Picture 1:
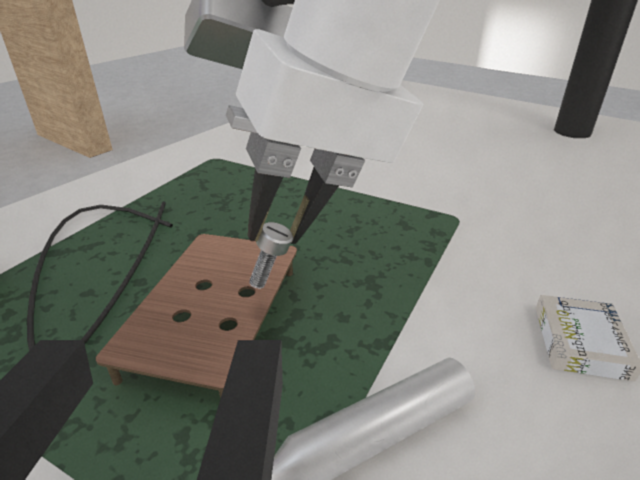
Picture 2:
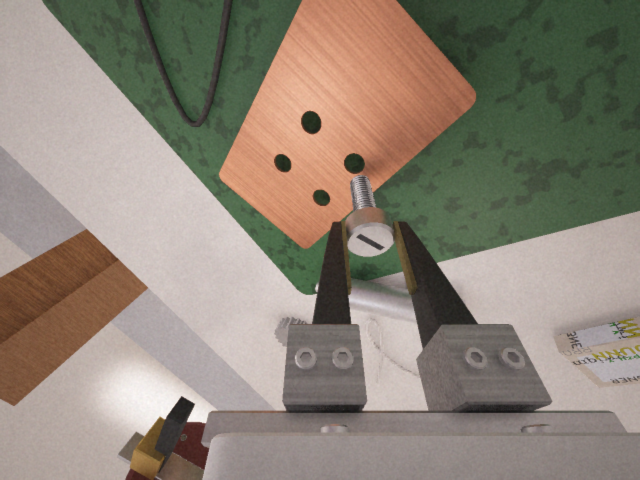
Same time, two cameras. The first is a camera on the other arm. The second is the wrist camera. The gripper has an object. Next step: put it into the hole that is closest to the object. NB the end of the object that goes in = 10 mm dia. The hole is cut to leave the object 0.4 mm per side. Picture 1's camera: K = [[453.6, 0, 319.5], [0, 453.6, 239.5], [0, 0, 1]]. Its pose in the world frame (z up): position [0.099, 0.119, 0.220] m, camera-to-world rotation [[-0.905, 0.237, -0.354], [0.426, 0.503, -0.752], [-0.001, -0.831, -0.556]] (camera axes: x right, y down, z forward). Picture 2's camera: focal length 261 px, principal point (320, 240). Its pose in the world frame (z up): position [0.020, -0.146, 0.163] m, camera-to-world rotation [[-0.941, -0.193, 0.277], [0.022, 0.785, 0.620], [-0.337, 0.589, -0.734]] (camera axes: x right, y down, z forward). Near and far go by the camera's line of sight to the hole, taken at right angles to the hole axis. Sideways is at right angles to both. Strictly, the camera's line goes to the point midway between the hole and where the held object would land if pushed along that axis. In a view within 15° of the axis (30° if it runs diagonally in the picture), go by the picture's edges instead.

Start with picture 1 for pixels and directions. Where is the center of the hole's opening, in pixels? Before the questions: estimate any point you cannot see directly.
(246, 291)

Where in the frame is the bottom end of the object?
(256, 283)

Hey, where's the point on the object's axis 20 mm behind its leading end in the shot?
(266, 258)

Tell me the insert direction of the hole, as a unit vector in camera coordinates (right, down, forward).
[0.00, 0.83, 0.56]

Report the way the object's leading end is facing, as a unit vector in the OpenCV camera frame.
[-0.36, 0.78, 0.51]

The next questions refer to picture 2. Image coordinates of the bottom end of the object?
(359, 183)

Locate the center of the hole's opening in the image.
(354, 163)

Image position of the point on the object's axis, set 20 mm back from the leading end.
(364, 209)

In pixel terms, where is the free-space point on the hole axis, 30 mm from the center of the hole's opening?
(337, 190)

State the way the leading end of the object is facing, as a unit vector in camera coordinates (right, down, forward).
[0.00, -0.73, 0.69]

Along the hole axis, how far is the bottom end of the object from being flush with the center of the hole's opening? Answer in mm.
8.9 mm

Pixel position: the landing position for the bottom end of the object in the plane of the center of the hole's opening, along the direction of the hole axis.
(363, 175)

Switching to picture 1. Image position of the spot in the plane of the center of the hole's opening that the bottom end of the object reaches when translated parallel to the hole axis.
(258, 294)

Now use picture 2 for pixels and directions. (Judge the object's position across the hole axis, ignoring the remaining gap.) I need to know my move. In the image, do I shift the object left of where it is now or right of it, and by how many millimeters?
Left of it, 7.2 mm

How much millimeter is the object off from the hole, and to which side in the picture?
7.2 mm to the right

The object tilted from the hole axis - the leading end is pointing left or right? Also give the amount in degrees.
21° left

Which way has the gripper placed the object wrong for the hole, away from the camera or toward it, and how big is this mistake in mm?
Away from the camera, 2.9 mm.
